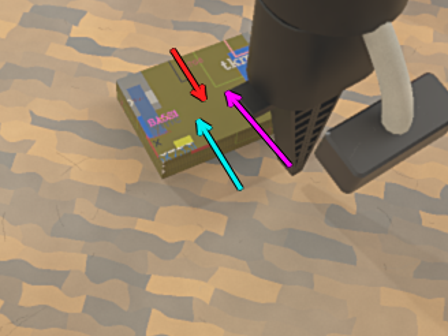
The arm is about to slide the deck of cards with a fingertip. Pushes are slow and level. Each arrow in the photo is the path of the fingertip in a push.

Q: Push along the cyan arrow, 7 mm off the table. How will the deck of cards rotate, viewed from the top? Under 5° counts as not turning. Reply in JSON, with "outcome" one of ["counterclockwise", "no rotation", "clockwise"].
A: {"outcome": "clockwise"}
